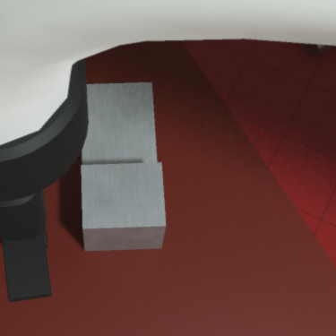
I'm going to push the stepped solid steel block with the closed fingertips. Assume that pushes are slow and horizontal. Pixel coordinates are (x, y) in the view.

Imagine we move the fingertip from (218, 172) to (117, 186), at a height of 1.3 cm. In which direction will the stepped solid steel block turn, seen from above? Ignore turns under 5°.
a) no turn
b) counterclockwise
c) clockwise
a
